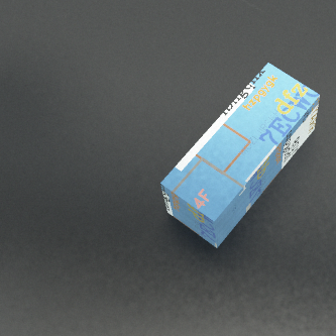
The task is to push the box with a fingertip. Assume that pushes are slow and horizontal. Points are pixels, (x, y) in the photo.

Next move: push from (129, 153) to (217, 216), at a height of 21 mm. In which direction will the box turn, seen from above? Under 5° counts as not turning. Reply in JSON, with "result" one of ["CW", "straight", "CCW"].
{"result": "CCW"}
